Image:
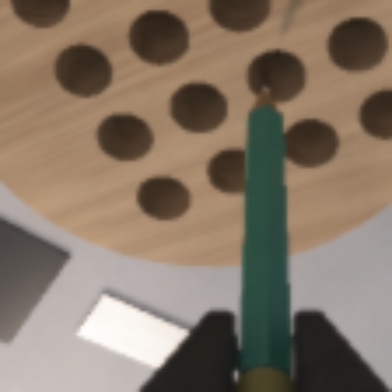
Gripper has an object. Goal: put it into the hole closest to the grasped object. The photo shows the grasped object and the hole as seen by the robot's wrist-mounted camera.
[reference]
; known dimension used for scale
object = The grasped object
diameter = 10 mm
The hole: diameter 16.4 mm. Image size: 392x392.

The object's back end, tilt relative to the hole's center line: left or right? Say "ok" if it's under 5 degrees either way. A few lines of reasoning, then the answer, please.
Leading end at [264, 88]
50 mm back along its center line: [264, 201]
If it were straight, that would be at [265, 202]
The difference has a component of 0.3 px left
At about 4.71 px/mm, that's 0.3 / 4.71 = 0.1 mm
Its back end leans asin(0.1 / 50) = 0° that way
Answer: ok
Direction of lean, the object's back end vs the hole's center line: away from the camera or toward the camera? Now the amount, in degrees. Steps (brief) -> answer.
Leading end at [264, 88]
50 mm back along its center line: [264, 201]
If it were straight, that would be at [265, 202]
The difference has a component of 1.8 px toward the camera
At about 3.77 px/mm, that's 1.8 / 3.77 = 0.5 mm
Its back end leans asin(0.5 / 50) = 1° that way, so its leading end points away from the camera
Answer: 1 degree toward
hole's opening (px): [276, 77]
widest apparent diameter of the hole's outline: 61 px
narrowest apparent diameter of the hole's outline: 53 px
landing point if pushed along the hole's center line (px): [264, 76]
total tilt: 1 degree
